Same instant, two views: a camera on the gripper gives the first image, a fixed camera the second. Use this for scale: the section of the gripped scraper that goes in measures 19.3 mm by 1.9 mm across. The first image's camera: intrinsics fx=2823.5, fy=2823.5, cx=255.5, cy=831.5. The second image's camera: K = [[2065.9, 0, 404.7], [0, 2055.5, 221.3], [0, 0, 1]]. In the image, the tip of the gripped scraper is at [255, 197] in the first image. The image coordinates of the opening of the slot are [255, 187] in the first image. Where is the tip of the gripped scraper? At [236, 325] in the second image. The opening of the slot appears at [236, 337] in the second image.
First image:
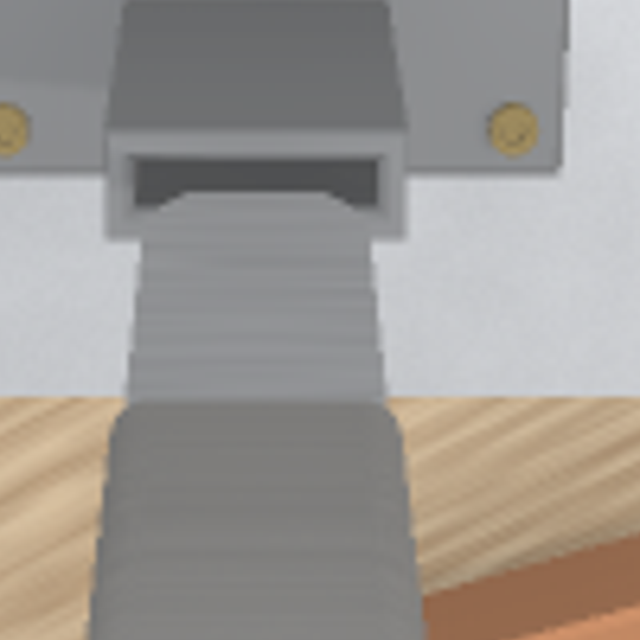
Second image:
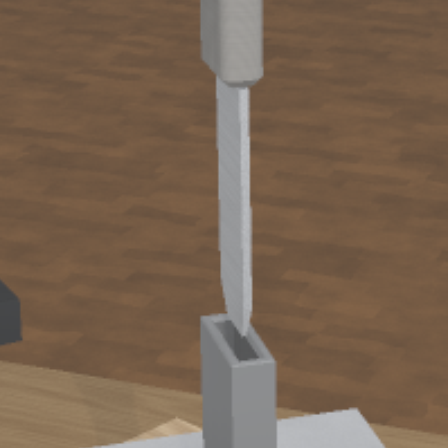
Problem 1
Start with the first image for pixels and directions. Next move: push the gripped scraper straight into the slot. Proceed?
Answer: Yes. It's lined up and straight, so slide it straight in.
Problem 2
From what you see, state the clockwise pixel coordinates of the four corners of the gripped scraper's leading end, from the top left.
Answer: [187, 192], [324, 192], [324, 202], [187, 202]
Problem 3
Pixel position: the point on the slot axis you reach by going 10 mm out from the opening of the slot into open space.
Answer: [255, 222]
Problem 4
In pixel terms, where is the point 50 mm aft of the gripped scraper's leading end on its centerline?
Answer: [255, 406]
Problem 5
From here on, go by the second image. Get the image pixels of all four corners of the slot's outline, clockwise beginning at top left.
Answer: [214, 318], [234, 316], [260, 356], [240, 359]
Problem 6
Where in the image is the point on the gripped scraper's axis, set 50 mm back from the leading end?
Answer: [232, 111]
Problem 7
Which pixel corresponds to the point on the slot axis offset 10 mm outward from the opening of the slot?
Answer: [236, 296]
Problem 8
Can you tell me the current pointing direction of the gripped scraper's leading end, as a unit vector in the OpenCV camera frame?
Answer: [-0.01, 0.93, 0.37]
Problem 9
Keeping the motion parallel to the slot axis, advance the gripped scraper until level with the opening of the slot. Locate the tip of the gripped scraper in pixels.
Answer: [236, 337]
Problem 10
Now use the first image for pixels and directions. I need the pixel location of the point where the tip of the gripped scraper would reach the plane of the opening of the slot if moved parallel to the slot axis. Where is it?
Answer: [255, 187]
